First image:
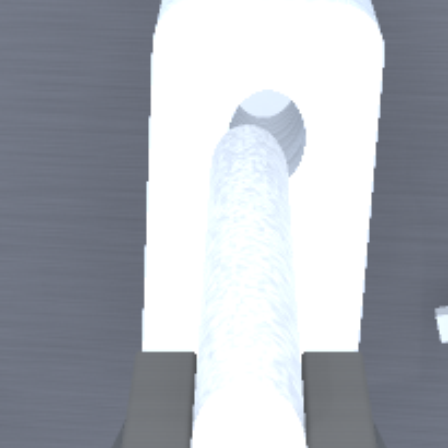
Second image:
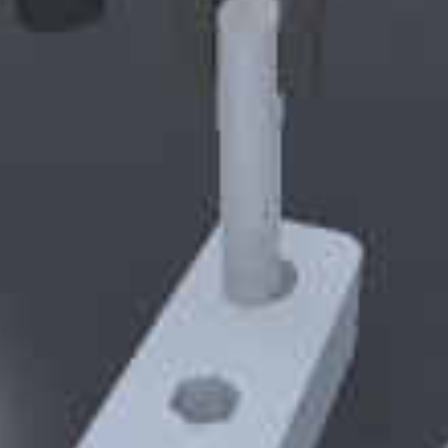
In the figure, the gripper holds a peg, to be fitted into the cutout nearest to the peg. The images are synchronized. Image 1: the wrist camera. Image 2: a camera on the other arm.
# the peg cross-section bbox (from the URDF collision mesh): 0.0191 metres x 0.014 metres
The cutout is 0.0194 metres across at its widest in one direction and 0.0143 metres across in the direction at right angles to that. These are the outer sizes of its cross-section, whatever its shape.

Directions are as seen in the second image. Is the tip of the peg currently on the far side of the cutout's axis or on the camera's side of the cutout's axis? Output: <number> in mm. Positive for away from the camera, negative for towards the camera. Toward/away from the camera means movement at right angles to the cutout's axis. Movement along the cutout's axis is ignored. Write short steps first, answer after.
The second image: tip at [251, 284], cutout at [269, 279]
The first image: tip at [249, 173], cutout at [266, 139]
Let g be the gap along the axis, d the offset away from the second image's camera, and s the offset to the right in the second image
s ≈ -4.6 mm
In the second image it looks -1.2 mm out along the axis: 0.77 g + 0.63 d + 0.01 s = -1.2
In the first image it looks 6.0 mm out along the axis: 0.42 g - 0.88 d - 0.22 s = 6.0
Solving: g = 2.3 mm, d = -4.6 mm
Answer: -4.6

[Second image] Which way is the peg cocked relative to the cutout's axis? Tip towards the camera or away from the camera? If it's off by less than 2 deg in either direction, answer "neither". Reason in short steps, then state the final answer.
If it were straight, the peg would be seen about 50° from end-on
It's seen about 50° from end-on
Its tail end leans 50 - 50 = 0°
Answer: neither

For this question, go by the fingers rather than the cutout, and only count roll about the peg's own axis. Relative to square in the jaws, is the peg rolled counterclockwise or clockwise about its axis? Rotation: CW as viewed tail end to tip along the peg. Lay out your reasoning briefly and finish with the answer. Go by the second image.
Across its tip, its midline runs from [224, 280] to [278, 287]
Square in the fingers, that would run from [224, 279] to [277, 289]
So it's rolled about 4° counterclockwise
Answer: counterclockwise

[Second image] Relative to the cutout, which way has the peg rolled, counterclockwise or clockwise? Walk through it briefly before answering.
Across its tip, its midline runs from [224, 280] to [278, 287]
Matched to the cutout, that would run from [225, 278] to [277, 290]
So it's rolled about 7° counterclockwise
Answer: counterclockwise
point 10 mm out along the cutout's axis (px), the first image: [267, 163]
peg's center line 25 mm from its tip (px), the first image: [249, 243]
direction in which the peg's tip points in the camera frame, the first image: [0.00, -0.27, 0.96]
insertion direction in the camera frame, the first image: [0.00, -0.27, 0.96]
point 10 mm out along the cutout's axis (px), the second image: [269, 248]
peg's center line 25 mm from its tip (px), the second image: [250, 203]
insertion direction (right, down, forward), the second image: [-0.04, 0.84, 0.54]
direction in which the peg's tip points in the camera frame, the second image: [-0.04, 0.84, 0.54]
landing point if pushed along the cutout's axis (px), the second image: [251, 291]
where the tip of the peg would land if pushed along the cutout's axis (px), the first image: [249, 168]
